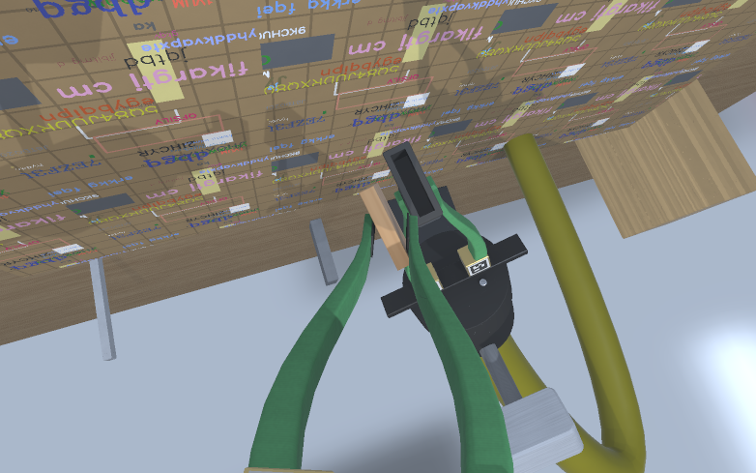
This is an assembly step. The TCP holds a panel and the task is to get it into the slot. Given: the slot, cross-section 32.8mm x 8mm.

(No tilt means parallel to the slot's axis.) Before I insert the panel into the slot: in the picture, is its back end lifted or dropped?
Dropped

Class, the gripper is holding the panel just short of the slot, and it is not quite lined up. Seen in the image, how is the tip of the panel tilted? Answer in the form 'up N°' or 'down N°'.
up 8°

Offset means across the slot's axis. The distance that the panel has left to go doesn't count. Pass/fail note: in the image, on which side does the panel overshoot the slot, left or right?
Left

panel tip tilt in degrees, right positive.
-4

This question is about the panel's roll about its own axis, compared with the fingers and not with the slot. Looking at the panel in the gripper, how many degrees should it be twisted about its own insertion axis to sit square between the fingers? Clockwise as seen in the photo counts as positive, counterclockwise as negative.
29°

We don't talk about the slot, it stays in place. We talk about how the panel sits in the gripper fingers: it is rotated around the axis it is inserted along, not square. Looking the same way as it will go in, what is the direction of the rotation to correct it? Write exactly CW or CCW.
CW

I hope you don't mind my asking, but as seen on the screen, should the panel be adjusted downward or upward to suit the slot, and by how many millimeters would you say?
Upward, 16.1 mm
